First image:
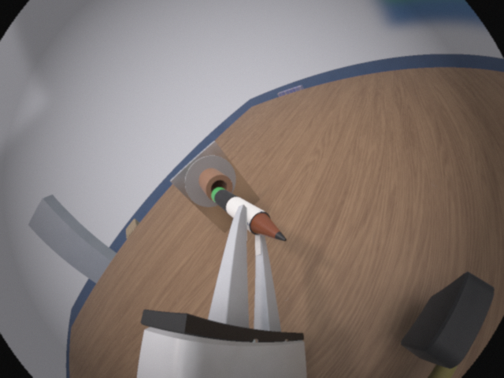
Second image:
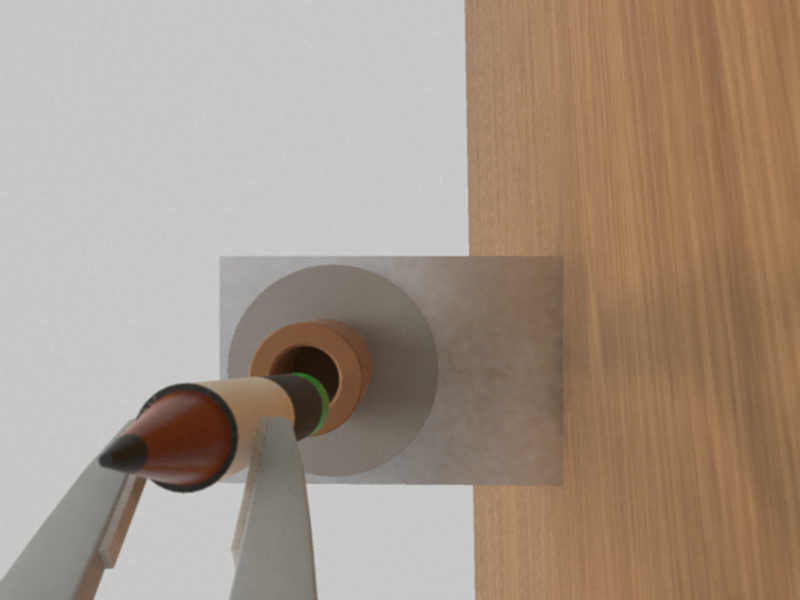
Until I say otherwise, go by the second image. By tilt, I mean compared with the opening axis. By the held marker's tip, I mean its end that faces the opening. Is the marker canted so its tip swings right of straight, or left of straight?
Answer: Right
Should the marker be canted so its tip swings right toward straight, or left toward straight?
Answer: Left
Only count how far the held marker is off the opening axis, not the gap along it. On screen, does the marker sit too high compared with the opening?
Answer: No
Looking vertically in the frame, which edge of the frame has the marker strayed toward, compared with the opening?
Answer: The bottom edge
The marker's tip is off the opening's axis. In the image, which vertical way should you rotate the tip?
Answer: Up
